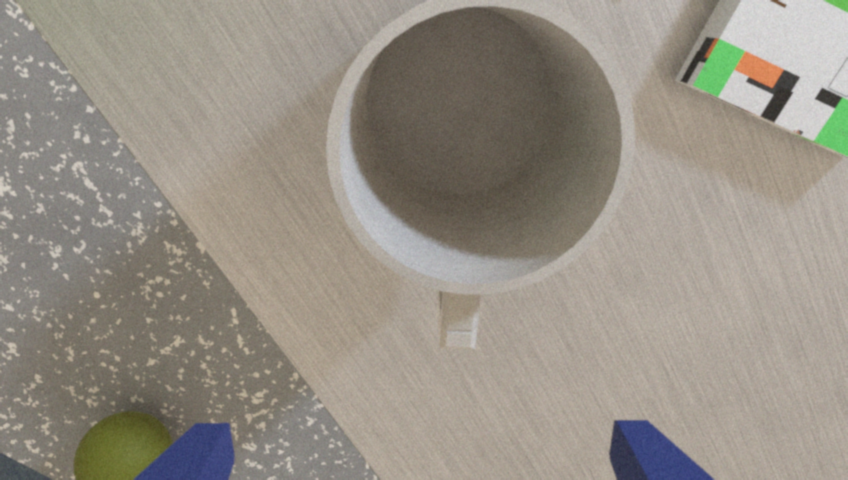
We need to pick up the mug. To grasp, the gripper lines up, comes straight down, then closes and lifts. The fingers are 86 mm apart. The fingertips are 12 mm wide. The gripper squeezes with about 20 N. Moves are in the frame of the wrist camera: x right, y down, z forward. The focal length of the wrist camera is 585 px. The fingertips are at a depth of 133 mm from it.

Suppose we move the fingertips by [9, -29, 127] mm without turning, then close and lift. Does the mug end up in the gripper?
Yes

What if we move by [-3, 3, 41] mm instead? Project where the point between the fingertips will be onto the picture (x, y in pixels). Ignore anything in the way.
[413, 402]

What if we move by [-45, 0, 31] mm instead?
[263, 401]

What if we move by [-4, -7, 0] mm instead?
[404, 405]
